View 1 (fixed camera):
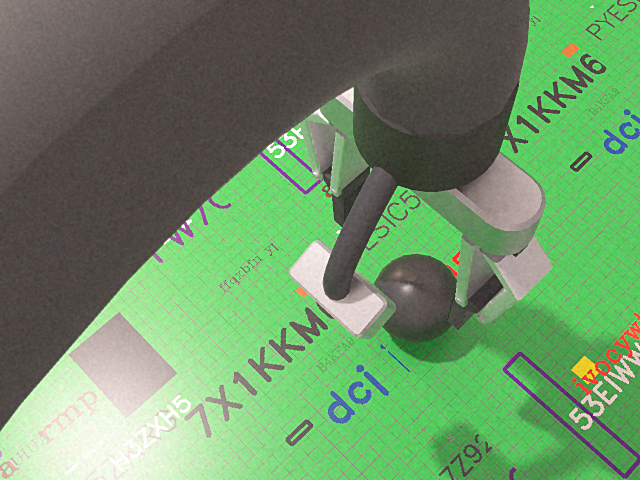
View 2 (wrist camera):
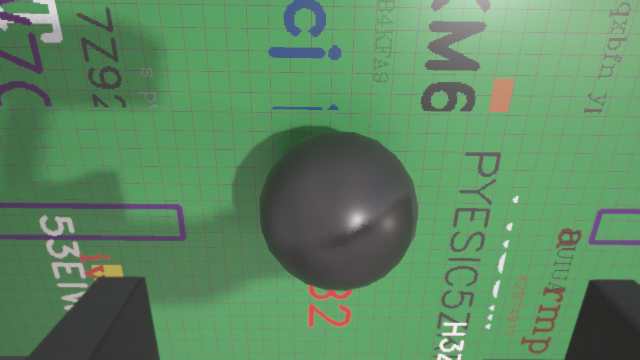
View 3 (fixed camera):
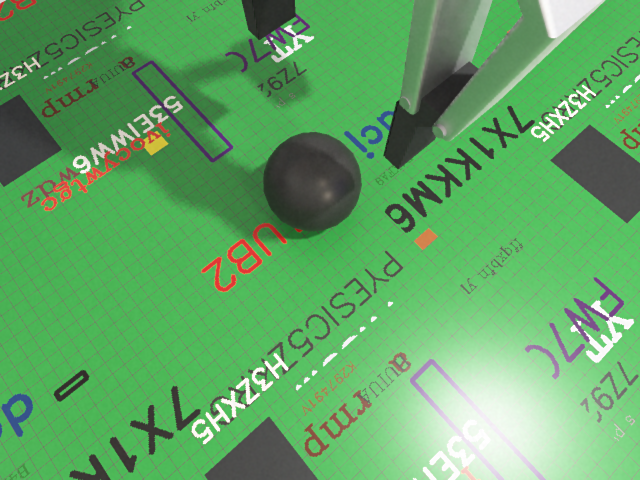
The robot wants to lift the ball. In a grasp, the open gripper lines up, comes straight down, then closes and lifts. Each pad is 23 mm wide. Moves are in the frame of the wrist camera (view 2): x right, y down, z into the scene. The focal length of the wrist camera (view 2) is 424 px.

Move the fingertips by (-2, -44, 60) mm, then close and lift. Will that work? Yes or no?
No

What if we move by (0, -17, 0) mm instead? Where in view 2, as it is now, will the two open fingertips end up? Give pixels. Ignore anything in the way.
(153, 239) and (574, 242)

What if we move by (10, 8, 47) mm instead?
(244, 297) and (515, 299)
